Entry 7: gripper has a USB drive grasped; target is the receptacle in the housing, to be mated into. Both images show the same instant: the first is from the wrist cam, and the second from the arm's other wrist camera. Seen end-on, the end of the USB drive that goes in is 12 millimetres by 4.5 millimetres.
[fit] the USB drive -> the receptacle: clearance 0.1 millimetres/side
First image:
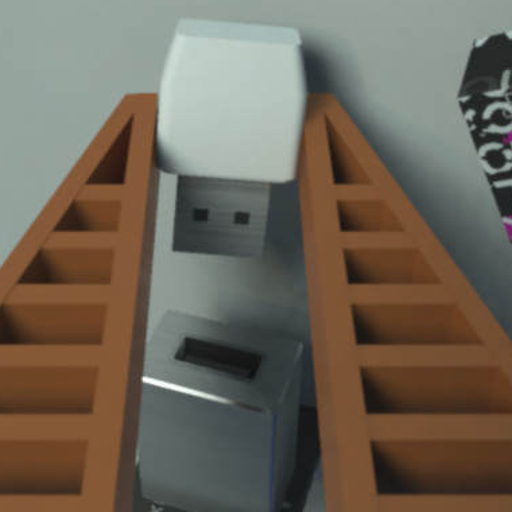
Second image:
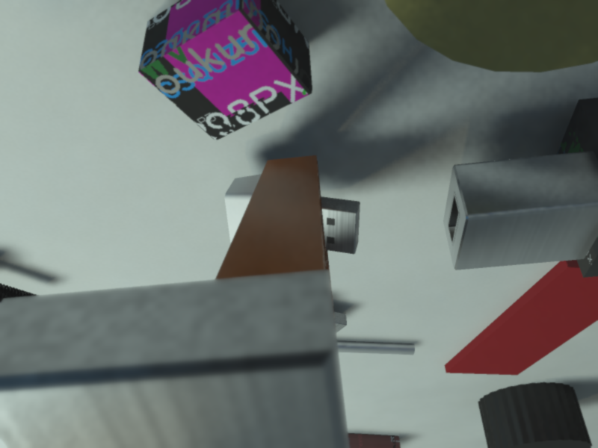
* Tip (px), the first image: (217, 248)
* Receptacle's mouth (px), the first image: (218, 357)
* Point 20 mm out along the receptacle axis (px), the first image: (217, 255)
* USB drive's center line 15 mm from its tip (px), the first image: (227, 142)
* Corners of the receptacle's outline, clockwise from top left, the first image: (184, 336), (263, 356), (253, 380), (172, 359)
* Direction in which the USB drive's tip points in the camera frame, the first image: [-0.09, 0.92, 0.38]
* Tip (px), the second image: (357, 228)
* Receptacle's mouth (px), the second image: (453, 219)
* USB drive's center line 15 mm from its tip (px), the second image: (293, 219)
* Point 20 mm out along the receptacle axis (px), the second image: (362, 228)
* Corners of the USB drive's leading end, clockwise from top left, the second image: (360, 200), (358, 242), (354, 255), (356, 212)
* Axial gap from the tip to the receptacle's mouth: 2.12 cm
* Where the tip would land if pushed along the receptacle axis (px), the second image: (453, 219)
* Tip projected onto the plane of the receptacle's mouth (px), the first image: (218, 357)
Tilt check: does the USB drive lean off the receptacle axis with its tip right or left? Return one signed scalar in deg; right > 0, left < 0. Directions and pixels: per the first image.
-6
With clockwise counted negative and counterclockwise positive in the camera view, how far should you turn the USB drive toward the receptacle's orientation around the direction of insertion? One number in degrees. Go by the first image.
-19°
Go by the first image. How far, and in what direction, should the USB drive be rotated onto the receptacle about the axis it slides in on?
19 degrees clockwise
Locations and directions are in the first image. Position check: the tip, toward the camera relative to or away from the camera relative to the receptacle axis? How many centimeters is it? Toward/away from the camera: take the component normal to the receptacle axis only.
0.01 cm away
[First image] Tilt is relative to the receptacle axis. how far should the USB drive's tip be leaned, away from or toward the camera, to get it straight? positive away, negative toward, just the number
+15°
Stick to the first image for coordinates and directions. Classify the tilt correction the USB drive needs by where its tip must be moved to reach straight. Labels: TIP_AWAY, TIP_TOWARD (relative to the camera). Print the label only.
TIP_AWAY
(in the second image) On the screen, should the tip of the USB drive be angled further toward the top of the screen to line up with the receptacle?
Yes
